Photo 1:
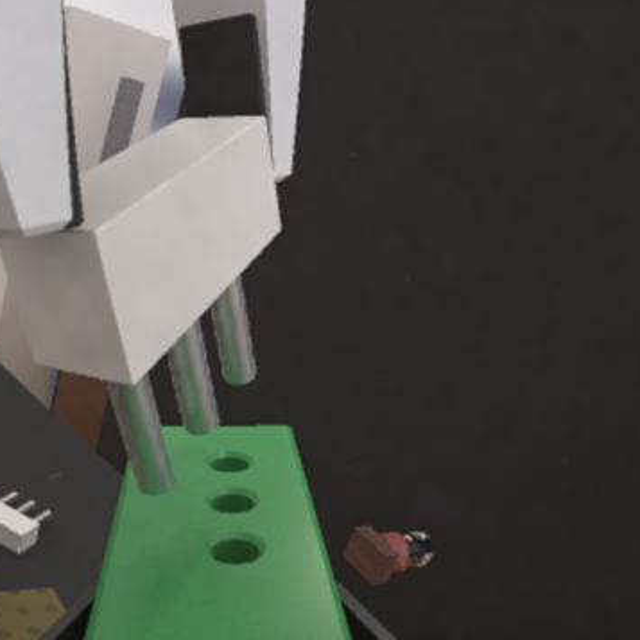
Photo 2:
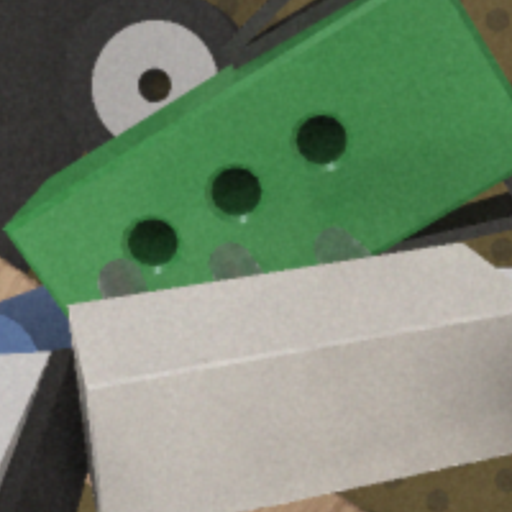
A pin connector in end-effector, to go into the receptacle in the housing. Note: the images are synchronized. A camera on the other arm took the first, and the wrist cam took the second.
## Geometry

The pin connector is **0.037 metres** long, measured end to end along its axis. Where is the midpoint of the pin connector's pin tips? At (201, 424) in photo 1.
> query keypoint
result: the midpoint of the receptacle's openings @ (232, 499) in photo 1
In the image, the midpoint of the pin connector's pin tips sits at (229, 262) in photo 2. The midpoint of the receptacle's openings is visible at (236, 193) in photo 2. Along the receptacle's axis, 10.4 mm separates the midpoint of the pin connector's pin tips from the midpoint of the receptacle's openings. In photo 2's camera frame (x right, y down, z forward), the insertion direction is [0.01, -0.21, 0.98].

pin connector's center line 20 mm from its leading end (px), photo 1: (174, 296)
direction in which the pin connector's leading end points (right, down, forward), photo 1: [0.16, 0.93, 0.32]
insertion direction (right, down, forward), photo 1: [0.00, 1.00, 0.07]
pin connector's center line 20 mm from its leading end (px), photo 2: (276, 333)
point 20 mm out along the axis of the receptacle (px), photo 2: (219, 250)
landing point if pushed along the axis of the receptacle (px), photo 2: (237, 232)
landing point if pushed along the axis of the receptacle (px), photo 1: (202, 491)

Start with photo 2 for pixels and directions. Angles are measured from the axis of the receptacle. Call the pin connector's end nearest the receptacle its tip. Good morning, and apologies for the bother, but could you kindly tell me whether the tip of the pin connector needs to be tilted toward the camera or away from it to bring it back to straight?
Toward

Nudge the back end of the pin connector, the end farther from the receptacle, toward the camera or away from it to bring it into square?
Away from it

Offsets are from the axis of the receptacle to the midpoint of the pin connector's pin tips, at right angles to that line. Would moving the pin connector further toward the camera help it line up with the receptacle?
Yes

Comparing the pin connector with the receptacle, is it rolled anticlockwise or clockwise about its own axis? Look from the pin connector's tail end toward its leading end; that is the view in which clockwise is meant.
clockwise

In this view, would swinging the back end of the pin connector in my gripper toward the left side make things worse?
No
